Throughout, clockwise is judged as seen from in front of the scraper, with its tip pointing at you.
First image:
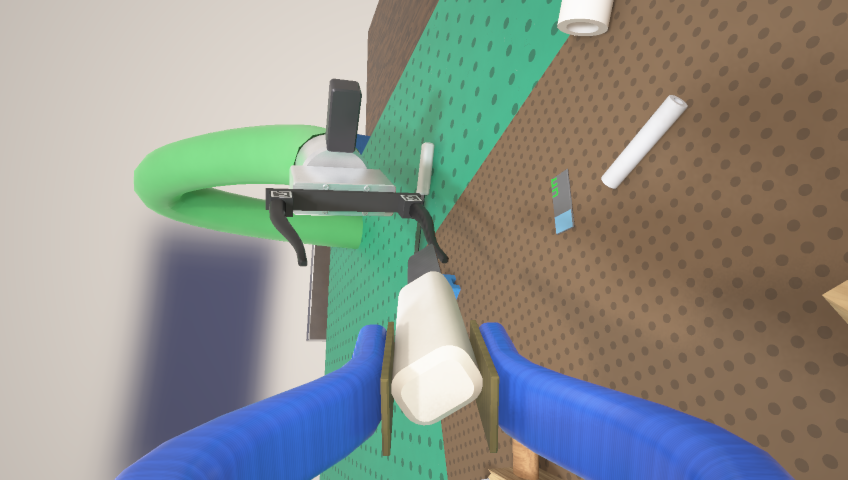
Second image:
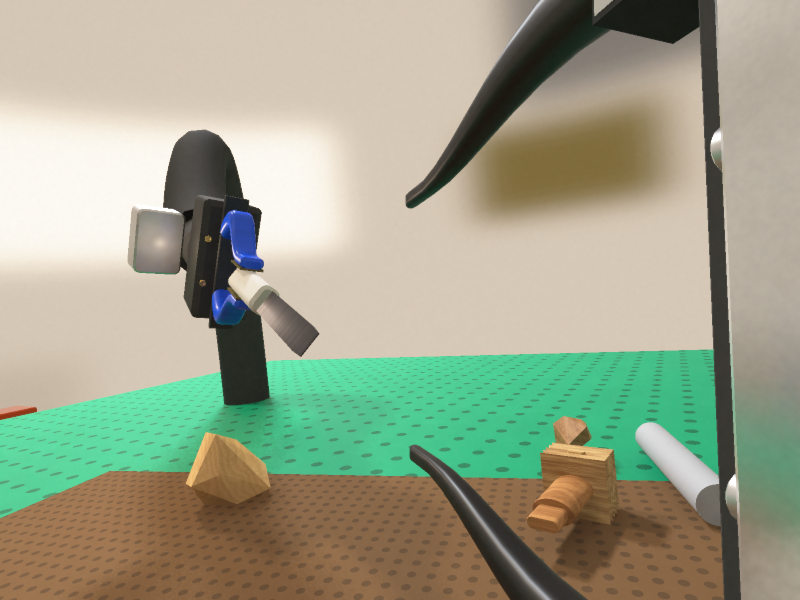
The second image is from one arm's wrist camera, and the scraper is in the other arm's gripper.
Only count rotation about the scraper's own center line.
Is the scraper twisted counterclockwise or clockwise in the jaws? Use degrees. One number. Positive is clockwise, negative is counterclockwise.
32
